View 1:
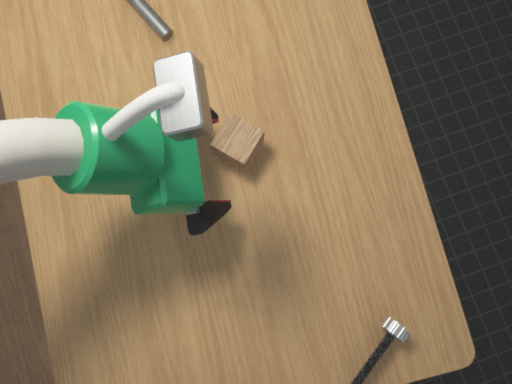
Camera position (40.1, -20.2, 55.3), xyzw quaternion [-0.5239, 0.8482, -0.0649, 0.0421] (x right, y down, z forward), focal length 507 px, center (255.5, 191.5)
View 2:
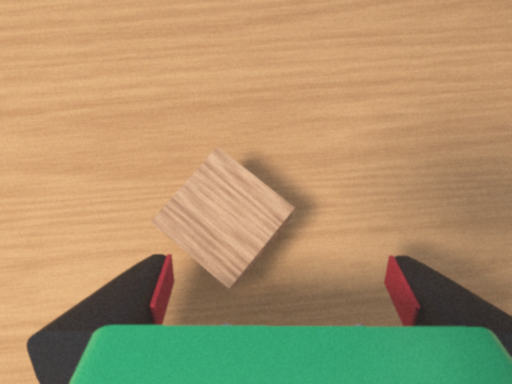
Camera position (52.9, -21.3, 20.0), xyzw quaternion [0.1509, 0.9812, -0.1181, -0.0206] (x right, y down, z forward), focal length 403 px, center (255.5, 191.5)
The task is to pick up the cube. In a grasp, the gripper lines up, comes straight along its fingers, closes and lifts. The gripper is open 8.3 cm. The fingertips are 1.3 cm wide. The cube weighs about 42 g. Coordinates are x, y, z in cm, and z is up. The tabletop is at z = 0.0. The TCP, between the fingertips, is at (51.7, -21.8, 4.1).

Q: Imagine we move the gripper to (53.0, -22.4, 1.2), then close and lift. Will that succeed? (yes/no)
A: no

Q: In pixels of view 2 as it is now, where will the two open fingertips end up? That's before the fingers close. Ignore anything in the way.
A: (154, 265) and (334, 266)
